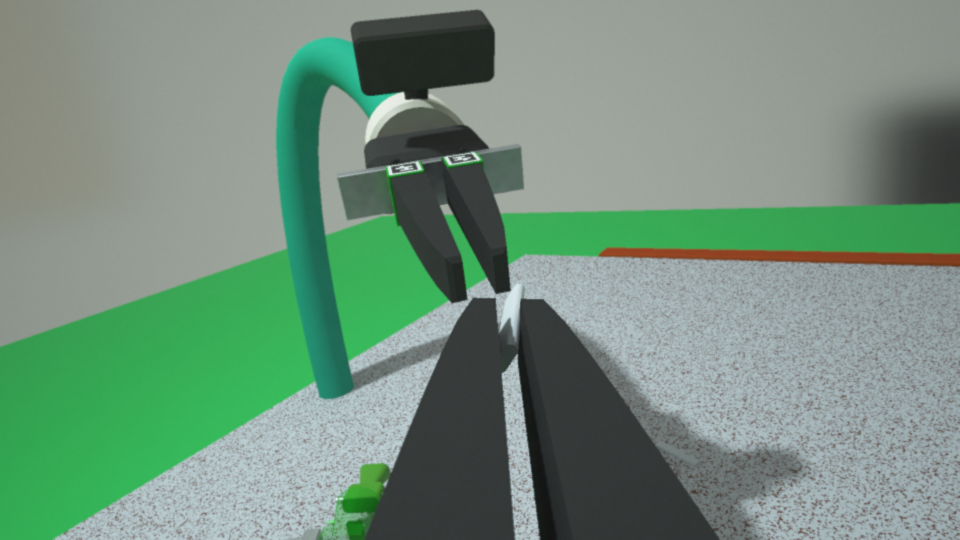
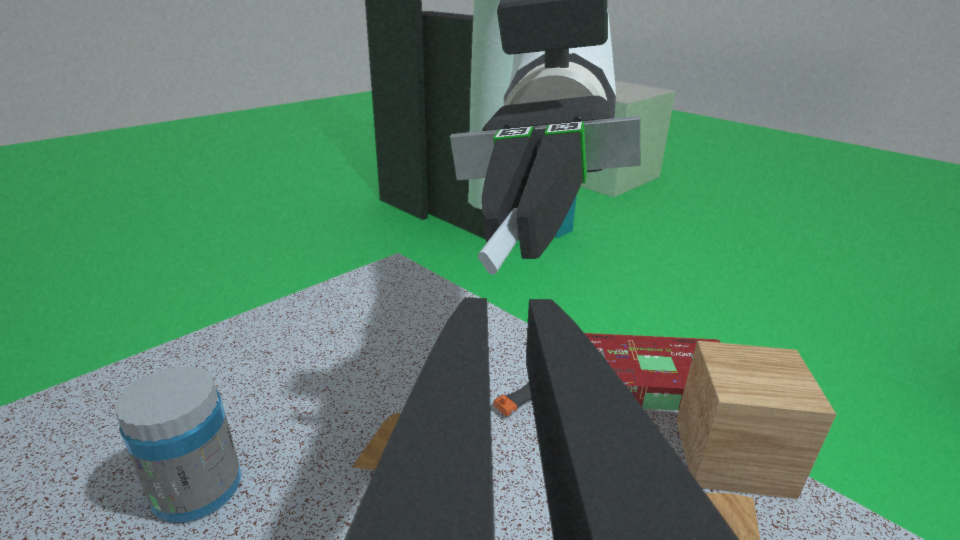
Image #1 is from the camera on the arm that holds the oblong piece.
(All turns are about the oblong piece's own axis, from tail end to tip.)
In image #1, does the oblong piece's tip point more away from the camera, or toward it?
away
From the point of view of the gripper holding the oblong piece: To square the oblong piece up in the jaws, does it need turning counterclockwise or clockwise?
counterclockwise
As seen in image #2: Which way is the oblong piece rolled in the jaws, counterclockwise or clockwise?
counterclockwise
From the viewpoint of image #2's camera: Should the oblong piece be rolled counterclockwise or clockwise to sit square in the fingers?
clockwise
